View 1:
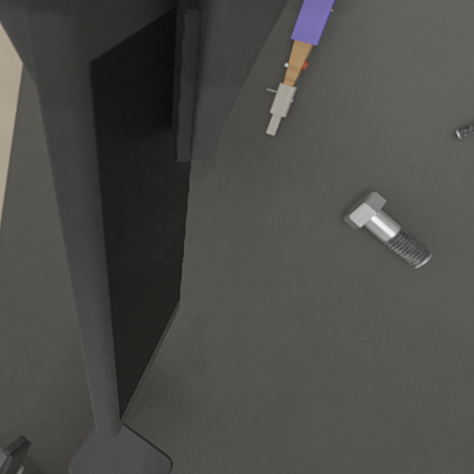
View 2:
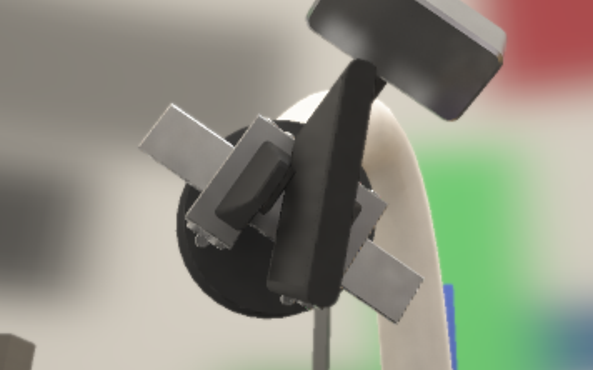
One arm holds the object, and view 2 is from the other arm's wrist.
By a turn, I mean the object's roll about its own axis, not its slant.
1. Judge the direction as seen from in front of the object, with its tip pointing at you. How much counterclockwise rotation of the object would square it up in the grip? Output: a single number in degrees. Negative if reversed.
-23
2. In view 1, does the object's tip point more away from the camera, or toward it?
away
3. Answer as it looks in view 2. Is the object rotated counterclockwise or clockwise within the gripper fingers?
counterclockwise
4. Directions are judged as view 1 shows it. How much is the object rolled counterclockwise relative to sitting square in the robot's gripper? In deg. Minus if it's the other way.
-23
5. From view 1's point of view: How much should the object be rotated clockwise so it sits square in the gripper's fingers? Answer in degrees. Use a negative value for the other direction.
-23
